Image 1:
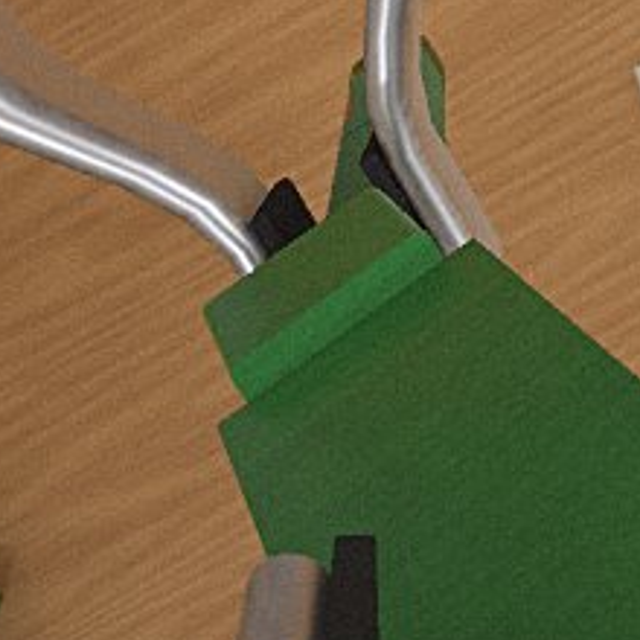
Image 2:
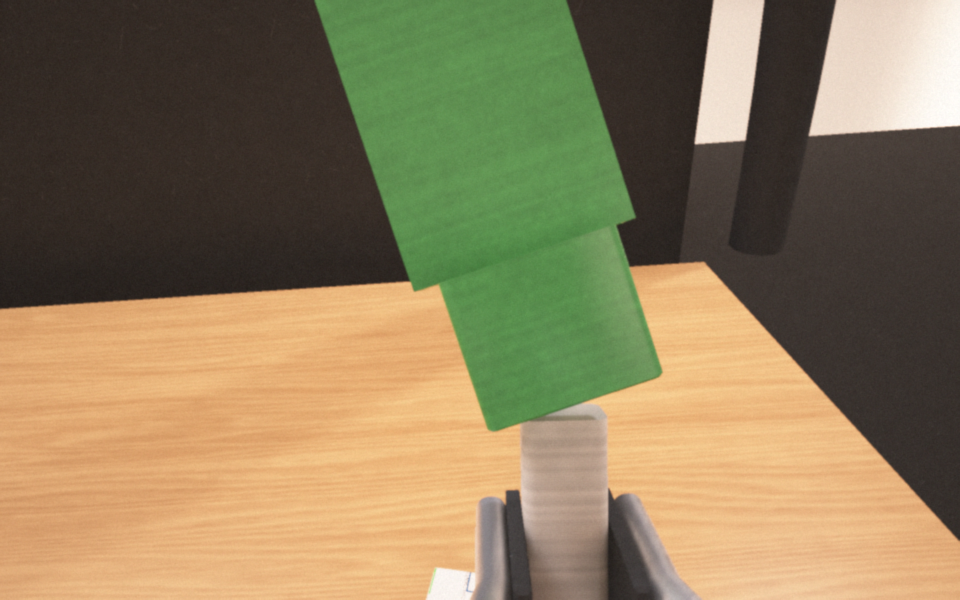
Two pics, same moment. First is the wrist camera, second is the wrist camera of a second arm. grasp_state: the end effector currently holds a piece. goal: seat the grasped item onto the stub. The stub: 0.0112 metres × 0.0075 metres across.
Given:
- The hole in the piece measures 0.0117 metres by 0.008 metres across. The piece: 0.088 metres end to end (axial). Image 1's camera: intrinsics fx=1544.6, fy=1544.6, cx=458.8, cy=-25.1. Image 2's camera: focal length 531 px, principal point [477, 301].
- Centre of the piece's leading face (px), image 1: [333, 311]
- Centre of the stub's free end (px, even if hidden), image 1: [376, 365]
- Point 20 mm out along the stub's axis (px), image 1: [368, 475]
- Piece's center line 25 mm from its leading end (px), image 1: [404, 410]
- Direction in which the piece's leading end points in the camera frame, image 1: [-0.29, -0.09, 0.95]
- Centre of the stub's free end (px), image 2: [562, 411]
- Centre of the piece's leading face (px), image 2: [564, 389]
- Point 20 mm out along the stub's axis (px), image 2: [560, 263]
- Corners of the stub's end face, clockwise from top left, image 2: [518, 405], [597, 403], [610, 419], [522, 421]
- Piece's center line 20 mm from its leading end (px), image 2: [511, 227]
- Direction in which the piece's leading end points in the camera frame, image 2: [0.32, 0.95, 0.04]
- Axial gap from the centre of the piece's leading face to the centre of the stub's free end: 5.4 mm
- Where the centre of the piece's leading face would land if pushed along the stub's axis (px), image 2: [565, 434]
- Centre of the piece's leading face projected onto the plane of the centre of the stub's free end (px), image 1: [336, 287]

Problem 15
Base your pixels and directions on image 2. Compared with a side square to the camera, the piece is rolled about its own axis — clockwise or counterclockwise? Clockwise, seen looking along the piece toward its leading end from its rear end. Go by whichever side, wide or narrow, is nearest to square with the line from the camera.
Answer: Counterclockwise

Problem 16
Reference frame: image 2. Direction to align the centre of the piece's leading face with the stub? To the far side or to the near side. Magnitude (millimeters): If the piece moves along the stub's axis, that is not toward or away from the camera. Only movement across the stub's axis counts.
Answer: 8.8 mm to the far side

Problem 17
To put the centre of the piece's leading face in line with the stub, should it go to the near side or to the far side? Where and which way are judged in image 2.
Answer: Far side

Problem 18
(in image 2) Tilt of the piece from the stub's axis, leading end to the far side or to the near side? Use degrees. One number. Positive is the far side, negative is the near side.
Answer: -0.2

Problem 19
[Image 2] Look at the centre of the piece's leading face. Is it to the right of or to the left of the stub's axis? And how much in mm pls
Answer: 0.4 mm right

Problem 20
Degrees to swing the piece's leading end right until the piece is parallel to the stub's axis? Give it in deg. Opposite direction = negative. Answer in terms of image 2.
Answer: -17.2

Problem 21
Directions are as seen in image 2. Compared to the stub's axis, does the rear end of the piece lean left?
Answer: Yes

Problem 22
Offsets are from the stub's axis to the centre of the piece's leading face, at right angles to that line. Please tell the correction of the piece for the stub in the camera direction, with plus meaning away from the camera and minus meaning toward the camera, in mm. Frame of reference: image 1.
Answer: +7.6 mm

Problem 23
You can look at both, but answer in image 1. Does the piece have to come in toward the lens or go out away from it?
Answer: out
